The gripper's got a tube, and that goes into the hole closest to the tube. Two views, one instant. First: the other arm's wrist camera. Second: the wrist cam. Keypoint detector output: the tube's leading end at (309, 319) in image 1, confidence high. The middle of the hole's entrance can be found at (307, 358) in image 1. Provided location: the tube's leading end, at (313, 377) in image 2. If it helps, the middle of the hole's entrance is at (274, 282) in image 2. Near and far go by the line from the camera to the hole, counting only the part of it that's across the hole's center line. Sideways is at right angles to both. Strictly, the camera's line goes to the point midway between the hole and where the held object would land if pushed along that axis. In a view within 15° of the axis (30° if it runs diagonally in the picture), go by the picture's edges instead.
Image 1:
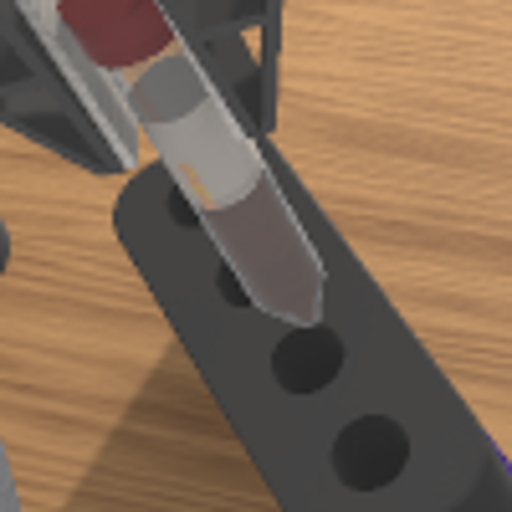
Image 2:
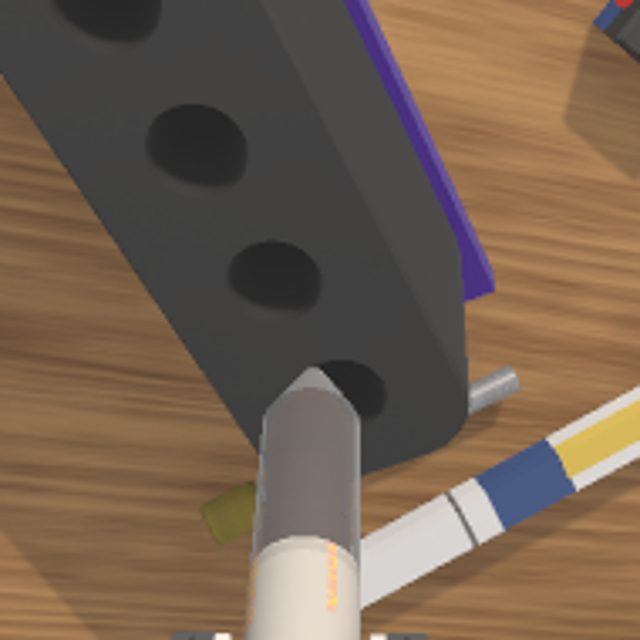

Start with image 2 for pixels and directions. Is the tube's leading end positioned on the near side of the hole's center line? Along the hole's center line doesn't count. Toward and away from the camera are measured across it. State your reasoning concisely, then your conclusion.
Image 2: tip at (313, 377), hole at (274, 282)
Image 1: tip at (309, 319), hole at (307, 358)
Let g be the gap along the axis, d the offset away from image 2's camera, and s the offset to the right in image 2
s ≈ 5.3 mm
In image 2 it looks 9.9 mm out along the axis: 0.58 g + 0.82 d - 0.02 s = 9.9
In image 1 it looks 4.1 mm out along the axis: 0.57 g - 0.7 d - 0.43 s = 4.1
Solving: g = 14.0 mm, d = 2.3 mm
=> No

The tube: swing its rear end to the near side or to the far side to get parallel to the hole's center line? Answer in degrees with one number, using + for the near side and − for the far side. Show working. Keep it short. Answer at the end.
Tip at (313, 377)
30 mm back along its center line: (305, 555)
If it were straight, that would be at (303, 569)
The difference has a component of 14.4 px to the near side
At about 7.12 px/mm, that's 14.4 / 7.12 = 2.0 mm
Its rear end leans asin(2.0 / 30) = 4° that way, so its tip points to the far side
=> -4
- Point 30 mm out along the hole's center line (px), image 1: (232, 253)
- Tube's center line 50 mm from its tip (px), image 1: (170, 87)
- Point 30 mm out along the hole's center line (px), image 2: (258, 451)
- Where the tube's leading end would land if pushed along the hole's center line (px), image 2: (317, 302)
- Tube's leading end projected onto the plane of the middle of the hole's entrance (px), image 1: (342, 367)
